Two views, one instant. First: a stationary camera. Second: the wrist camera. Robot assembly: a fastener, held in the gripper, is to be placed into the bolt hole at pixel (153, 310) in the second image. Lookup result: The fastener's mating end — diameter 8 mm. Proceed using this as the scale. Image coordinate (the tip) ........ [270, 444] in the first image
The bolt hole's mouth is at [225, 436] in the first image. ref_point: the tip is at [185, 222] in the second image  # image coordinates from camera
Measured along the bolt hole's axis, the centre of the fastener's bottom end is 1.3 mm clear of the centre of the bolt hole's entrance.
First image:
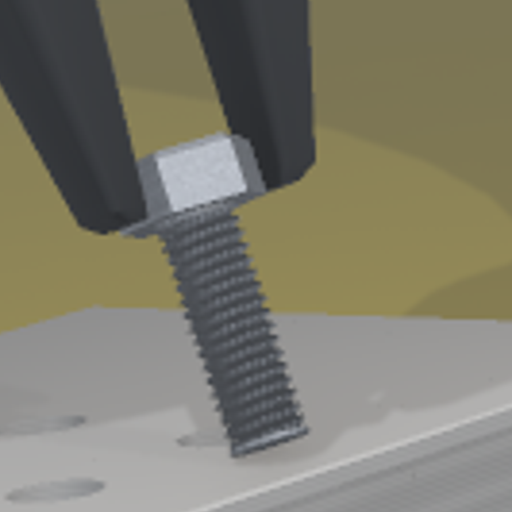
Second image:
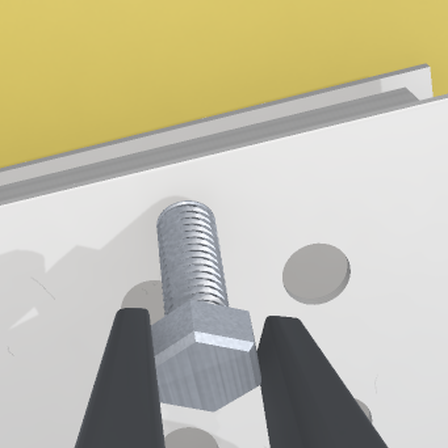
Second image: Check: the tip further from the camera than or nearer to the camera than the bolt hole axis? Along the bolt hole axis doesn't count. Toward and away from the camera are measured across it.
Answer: nearer
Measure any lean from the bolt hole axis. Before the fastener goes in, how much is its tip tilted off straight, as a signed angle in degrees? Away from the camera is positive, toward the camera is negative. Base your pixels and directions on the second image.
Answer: -19°
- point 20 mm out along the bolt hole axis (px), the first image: [199, 227]
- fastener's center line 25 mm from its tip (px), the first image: [185, 186]
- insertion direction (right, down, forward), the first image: [0.14, 0.97, 0.17]
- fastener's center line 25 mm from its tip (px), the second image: [202, 358]
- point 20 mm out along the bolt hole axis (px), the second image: [161, 379]
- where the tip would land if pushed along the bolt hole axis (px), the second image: [184, 218]
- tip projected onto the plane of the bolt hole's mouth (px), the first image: [272, 459]
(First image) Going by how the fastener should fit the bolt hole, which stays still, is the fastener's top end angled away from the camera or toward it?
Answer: The top end is angled 15 degrees away from the camera.
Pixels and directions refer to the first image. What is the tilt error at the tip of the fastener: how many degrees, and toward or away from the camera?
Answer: 15° toward the camera
